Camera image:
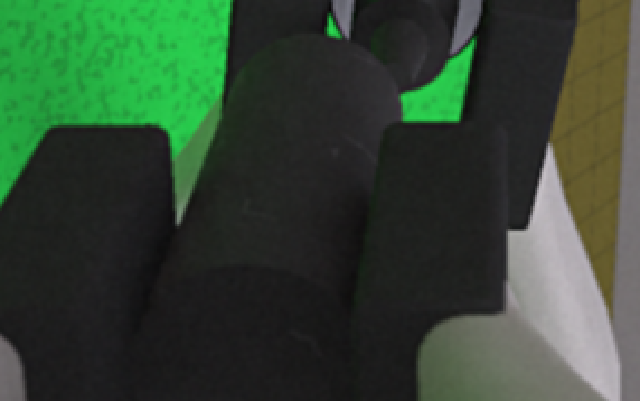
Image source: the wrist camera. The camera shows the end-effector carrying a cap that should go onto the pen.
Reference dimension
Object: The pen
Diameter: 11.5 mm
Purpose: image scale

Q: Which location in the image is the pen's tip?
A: [394, 79]

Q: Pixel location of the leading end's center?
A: [316, 114]

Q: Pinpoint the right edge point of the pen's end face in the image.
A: [411, 83]

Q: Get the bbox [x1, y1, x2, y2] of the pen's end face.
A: [376, 63, 412, 96]

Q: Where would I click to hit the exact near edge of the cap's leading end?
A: [332, 34]

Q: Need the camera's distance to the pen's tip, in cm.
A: 18.4 cm

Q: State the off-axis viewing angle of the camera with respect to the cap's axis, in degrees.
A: 22

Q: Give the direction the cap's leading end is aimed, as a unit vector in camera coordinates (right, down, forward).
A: [-0.08, -0.33, 0.94]

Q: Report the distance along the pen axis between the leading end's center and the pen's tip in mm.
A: 11.5 mm

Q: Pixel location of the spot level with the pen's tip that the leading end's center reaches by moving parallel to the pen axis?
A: [327, 70]

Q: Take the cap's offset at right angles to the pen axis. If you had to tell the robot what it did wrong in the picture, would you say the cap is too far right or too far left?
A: I'd say it's too far left.

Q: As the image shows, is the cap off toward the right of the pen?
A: No
